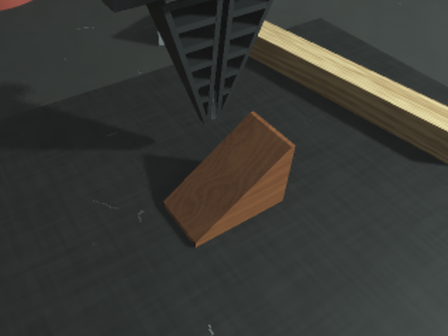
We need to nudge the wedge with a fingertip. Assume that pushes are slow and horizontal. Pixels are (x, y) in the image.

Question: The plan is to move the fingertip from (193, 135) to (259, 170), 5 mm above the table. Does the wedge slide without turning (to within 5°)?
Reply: No

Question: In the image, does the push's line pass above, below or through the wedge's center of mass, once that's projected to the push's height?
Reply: Above it

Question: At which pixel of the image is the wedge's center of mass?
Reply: (237, 179)

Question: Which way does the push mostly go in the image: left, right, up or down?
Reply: right
